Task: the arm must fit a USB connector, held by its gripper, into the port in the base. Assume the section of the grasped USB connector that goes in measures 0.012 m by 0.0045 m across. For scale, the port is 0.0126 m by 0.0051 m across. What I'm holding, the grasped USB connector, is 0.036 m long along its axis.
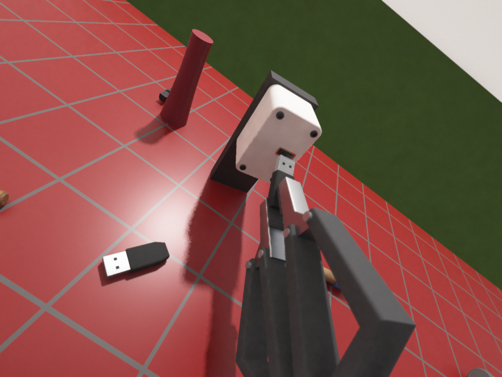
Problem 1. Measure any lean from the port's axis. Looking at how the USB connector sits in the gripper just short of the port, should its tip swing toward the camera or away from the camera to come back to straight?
Its tip should swing 18° away from the camera.

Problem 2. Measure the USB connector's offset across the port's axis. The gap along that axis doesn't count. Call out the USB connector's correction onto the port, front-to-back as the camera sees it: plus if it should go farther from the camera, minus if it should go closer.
+1.5 mm

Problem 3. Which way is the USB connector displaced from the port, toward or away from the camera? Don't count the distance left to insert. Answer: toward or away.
toward

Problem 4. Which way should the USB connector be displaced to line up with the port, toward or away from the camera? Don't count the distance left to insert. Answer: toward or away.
away

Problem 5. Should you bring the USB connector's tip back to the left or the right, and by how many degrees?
The left, 18°

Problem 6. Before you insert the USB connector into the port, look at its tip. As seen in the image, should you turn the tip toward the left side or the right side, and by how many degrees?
The left side, 18 degrees

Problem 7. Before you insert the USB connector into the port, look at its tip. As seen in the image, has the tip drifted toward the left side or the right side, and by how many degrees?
The right side, 18 degrees
